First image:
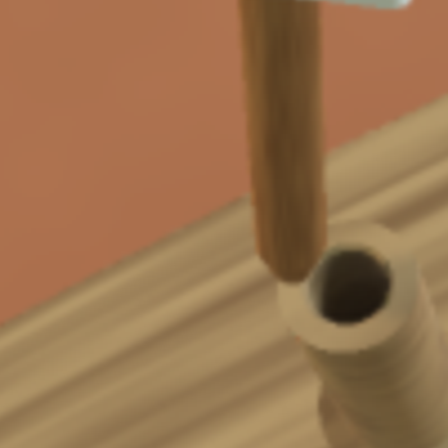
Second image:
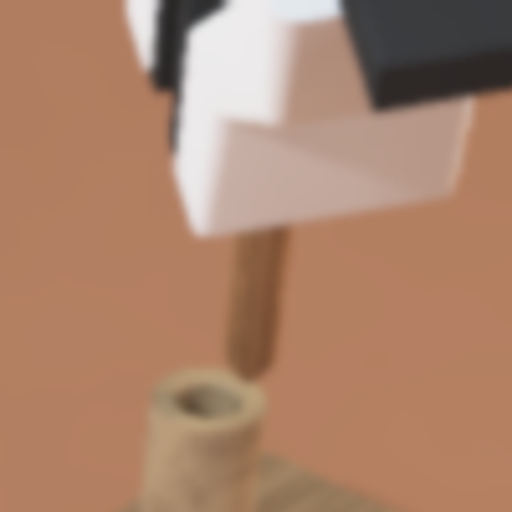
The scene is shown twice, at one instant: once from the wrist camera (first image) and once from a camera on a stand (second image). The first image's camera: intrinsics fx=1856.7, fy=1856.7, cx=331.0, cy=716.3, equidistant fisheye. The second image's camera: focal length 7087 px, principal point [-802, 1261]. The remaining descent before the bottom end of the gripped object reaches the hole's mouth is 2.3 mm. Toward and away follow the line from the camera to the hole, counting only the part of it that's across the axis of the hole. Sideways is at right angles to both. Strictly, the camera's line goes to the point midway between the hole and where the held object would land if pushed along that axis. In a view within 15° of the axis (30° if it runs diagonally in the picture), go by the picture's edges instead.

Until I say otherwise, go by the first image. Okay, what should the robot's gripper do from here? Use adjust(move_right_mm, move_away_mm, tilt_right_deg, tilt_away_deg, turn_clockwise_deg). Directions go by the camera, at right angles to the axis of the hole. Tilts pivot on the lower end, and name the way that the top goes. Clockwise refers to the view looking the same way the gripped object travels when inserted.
adjust(3.0, -1.8, -16, -12, 0)
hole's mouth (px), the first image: [347, 285]
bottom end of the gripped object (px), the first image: [292, 270]
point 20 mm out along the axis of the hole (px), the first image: [286, 157]
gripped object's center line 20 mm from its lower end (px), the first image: [281, 58]
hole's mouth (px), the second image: [208, 399]
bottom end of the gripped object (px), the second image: [248, 371]
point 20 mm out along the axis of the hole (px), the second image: [229, 202]
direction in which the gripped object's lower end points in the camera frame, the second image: [0.06, 0.51, 0.86]
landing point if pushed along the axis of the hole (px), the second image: [246, 393]
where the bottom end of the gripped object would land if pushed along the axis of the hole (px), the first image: [299, 283]

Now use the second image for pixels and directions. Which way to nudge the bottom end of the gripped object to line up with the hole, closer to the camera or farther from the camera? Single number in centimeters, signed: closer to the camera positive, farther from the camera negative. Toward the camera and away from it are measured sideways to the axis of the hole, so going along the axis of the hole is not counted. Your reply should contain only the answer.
0.14
